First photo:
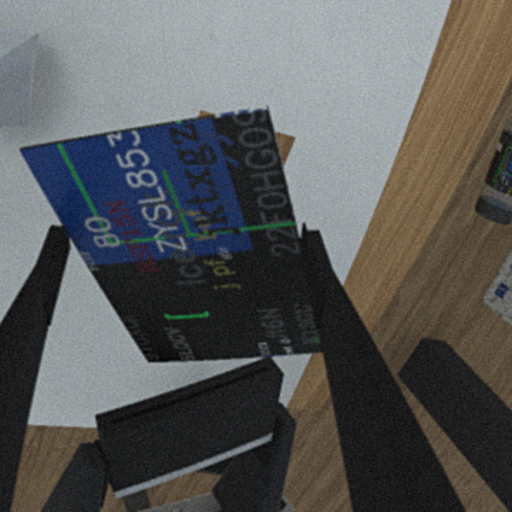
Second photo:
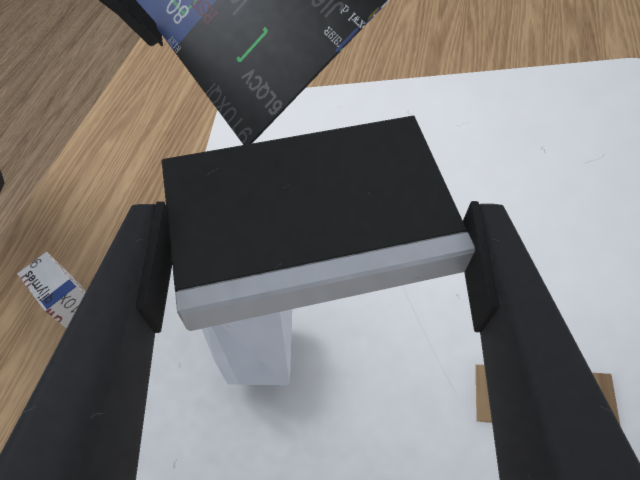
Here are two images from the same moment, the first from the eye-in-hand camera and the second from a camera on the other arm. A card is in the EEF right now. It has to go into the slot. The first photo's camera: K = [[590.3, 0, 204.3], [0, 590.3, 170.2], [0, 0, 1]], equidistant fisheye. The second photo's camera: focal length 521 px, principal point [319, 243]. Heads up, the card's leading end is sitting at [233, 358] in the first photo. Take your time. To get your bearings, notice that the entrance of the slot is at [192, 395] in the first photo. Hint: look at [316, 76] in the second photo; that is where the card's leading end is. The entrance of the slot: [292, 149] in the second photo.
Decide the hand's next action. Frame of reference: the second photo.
Swing the card's rear end 19° to the right and 4° away from the viewer, pivoting on its tip. Turn it 33° anticlockwise, as seen from its rear end. Shift the card 11 mm to the left and 3 mm away from the viewer. Then push it straight in.

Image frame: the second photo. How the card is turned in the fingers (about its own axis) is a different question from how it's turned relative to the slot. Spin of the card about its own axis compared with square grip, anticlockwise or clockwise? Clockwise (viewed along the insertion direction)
Clockwise
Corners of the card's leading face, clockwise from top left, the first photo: [153, 360], [319, 350], [319, 353], [152, 363]
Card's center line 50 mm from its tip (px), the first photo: [185, 248]
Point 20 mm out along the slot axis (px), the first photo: [194, 354]
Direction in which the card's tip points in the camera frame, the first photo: [0.26, 0.74, 0.61]
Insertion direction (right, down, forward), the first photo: [-0.03, 0.86, 0.51]
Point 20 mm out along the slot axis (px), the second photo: [277, 94]
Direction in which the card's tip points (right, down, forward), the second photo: [0.54, 0.72, -0.43]
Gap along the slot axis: 19 mm
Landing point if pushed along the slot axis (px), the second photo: [333, 127]
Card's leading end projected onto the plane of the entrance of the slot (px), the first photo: [229, 396]
